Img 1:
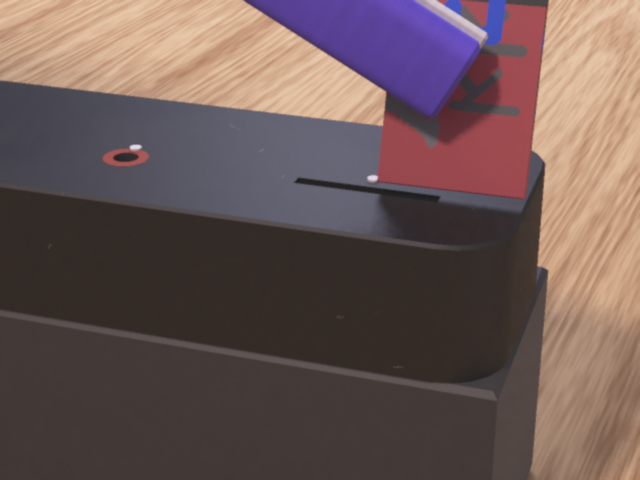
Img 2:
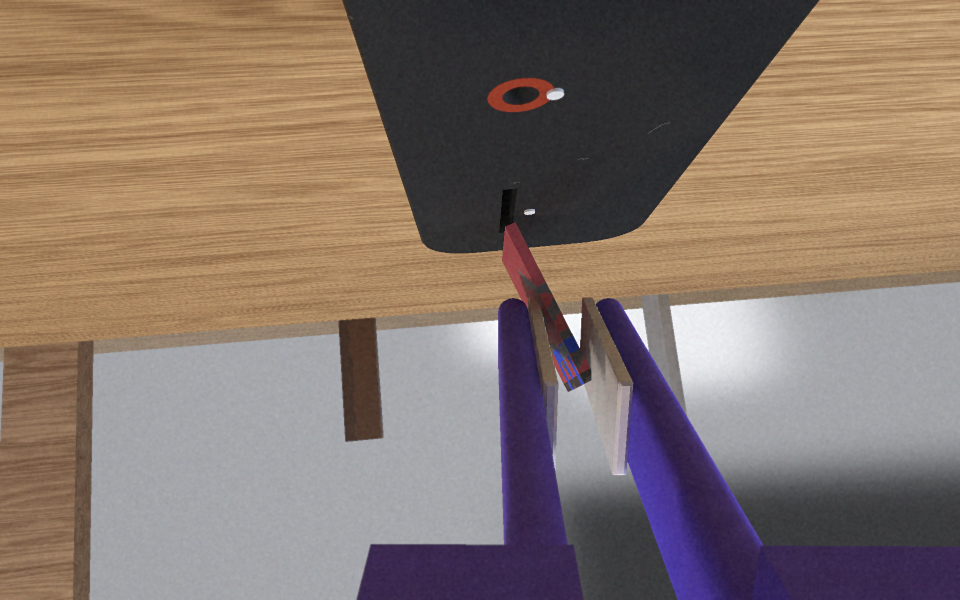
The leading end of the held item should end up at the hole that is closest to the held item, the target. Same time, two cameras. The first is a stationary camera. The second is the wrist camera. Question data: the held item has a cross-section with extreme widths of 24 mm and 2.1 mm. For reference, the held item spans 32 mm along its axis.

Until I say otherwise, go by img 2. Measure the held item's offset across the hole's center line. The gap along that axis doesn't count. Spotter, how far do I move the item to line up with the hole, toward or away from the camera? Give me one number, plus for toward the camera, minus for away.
+13.9 mm
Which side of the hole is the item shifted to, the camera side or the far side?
The far side, 13.9 mm.
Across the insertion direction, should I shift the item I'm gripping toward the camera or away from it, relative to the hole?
I should shift it toward the camera.
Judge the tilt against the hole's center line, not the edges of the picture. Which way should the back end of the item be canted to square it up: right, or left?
It should be canted left.
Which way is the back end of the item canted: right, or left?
It's canted right.
